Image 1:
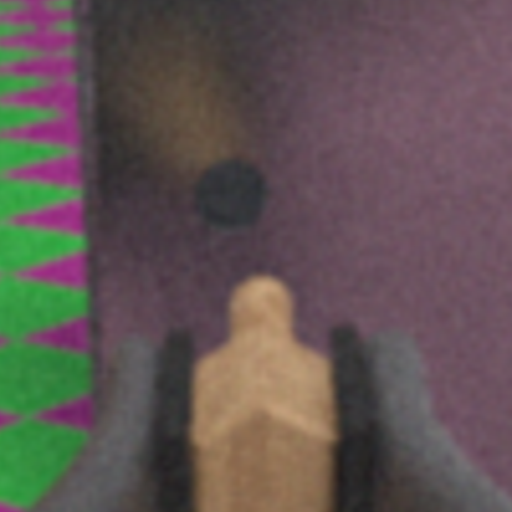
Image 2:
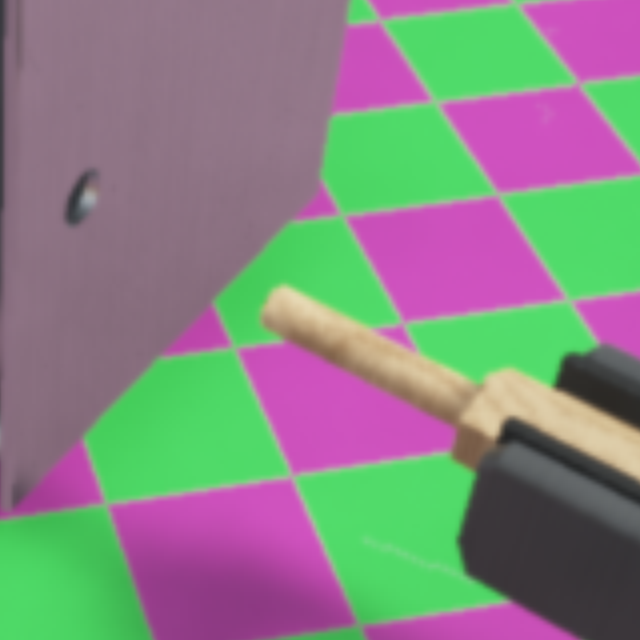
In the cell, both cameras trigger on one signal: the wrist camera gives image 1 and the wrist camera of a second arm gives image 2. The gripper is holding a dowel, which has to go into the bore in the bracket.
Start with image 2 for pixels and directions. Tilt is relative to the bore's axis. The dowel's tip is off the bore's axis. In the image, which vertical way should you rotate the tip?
Down
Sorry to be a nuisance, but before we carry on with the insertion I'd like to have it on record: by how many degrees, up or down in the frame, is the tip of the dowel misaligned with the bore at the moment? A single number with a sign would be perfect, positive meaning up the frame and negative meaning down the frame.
+3°
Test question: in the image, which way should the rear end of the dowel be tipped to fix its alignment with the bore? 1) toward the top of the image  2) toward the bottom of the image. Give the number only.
1
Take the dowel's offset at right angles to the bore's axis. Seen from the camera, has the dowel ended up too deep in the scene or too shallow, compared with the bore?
Too deep
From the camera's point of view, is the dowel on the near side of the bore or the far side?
The far side.
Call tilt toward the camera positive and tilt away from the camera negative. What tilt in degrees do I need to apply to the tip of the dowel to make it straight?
+3°
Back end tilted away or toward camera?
toward
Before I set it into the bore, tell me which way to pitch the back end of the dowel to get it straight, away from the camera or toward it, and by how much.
Away from the camera by 3°
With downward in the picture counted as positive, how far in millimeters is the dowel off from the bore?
+2.3 mm
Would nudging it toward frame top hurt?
No
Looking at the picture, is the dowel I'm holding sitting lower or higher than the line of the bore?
lower
